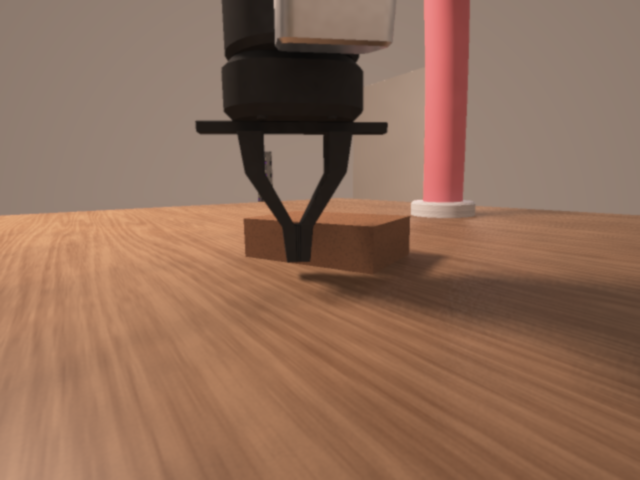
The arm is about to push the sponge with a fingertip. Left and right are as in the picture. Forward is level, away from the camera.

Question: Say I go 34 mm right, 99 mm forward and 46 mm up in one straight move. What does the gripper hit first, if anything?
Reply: The sponge
